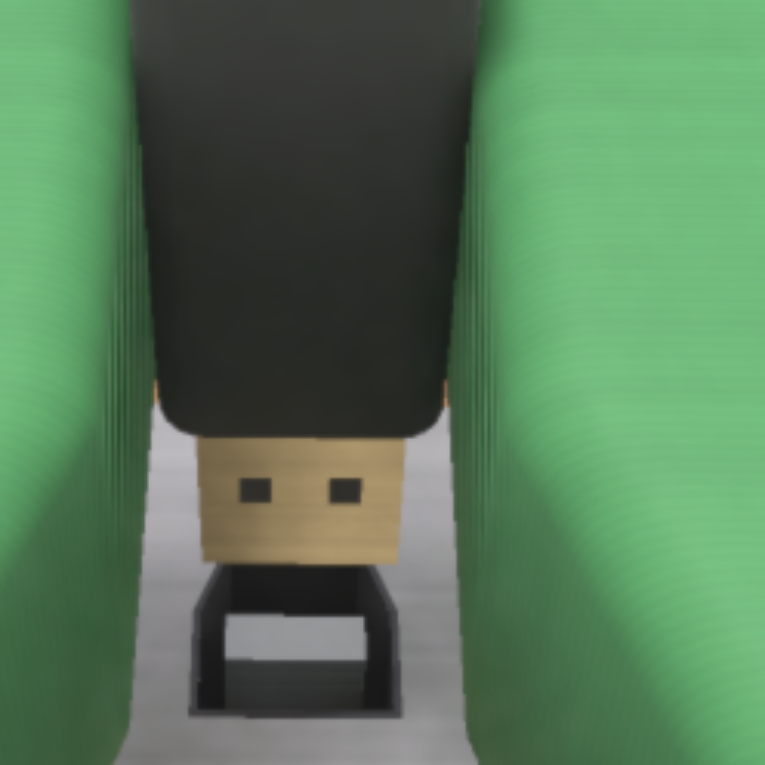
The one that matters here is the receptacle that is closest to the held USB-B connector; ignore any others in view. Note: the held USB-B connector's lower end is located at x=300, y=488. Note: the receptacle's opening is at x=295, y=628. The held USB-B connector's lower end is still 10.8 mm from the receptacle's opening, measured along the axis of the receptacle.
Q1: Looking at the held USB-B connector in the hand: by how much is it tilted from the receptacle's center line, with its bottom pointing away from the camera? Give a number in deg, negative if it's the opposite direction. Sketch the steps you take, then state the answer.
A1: If it were straight, the held USB-B connector would be seen about 35° from end-on
It's seen about 32° from end-on
Its tail end leans 35 - 32 = 3° closer to the camera, so its bottom points farther from the camera
=> 3
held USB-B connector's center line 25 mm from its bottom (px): x=304, y=86
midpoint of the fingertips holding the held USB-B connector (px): x=304, y=49
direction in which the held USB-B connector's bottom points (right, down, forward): [0.00, 0.74, 0.67]
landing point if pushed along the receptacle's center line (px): x=295, y=628
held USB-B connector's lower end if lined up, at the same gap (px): x=300, y=488
